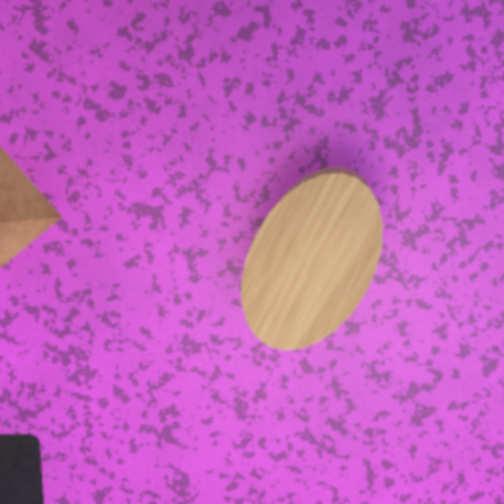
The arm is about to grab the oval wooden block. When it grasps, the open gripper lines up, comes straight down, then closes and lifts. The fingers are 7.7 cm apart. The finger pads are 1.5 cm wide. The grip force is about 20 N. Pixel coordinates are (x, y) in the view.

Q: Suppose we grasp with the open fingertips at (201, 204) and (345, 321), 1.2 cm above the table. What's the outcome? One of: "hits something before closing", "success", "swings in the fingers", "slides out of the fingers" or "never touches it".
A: success
